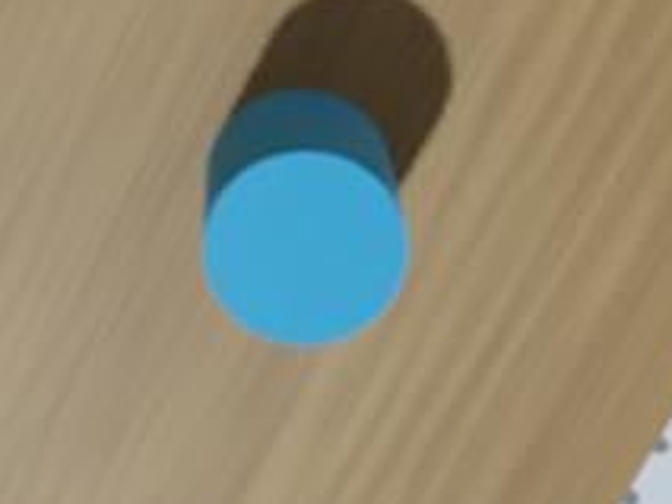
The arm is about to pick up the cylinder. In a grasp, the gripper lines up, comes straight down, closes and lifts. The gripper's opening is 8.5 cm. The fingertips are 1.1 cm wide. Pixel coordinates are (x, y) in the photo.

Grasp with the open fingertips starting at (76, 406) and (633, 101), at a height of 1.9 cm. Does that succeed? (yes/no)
yes
